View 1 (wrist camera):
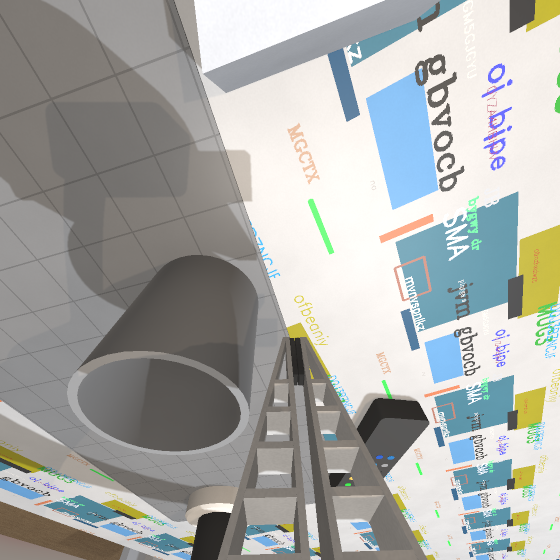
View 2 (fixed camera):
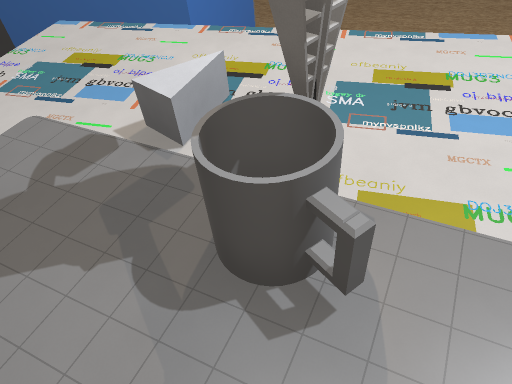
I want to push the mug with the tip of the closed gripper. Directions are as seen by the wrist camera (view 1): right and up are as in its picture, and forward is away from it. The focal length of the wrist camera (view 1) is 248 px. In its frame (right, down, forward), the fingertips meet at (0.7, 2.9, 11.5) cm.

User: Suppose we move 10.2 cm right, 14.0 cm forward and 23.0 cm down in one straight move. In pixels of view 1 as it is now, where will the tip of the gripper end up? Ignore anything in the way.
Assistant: (385, 531)

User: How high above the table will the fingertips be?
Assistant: 5.2 cm

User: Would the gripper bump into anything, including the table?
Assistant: No.

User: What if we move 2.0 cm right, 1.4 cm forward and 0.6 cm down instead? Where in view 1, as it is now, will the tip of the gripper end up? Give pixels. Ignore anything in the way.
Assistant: (331, 347)

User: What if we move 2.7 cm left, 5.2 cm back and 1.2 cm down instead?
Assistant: (198, 439)

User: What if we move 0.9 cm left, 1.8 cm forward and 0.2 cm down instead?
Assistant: (275, 337)

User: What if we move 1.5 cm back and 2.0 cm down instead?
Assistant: (296, 400)
